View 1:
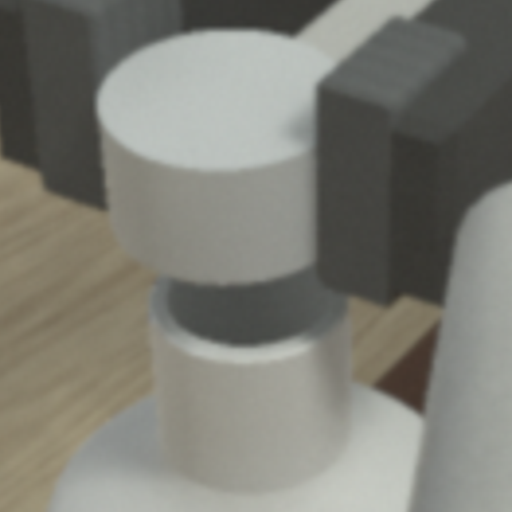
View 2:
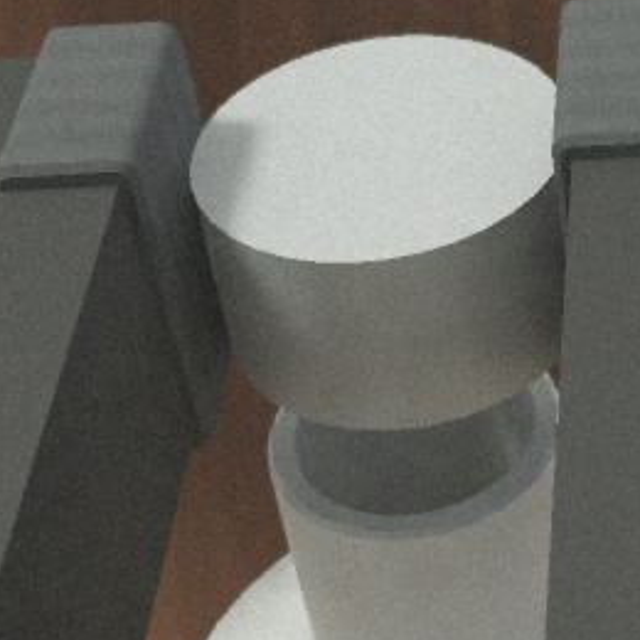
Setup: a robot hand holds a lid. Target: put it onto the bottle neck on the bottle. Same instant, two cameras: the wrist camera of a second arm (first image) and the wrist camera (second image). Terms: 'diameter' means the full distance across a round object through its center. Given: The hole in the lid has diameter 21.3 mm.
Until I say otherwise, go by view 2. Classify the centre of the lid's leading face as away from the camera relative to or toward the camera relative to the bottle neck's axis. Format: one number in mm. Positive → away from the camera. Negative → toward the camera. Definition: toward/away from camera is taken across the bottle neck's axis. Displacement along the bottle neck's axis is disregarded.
0.1

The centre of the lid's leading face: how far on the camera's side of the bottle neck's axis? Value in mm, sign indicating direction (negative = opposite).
-0.1

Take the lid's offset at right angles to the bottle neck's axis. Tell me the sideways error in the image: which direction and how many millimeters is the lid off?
Right, 1.3 mm

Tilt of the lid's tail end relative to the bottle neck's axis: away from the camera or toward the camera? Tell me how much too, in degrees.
1° away
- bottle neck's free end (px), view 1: [249, 295]
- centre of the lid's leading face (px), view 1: [233, 211]
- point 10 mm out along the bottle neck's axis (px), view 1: [246, 216]
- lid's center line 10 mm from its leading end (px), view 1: [227, 129]
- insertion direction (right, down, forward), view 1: [-0.07, 0.81, 0.58]
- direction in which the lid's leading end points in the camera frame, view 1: [-0.06, 0.80, 0.60]
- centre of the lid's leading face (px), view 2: [411, 308]
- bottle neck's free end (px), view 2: [414, 425]
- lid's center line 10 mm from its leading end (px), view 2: [389, 189]
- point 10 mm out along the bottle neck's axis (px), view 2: [393, 318]
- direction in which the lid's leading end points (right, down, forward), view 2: [0.07, 0.80, 0.59]
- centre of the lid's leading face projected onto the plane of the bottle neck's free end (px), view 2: [433, 420]
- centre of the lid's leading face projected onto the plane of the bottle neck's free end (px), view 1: [237, 293]

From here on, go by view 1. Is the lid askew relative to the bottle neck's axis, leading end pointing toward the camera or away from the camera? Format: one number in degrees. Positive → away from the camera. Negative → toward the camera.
1

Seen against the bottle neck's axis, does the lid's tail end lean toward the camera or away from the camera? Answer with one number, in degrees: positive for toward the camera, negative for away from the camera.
1
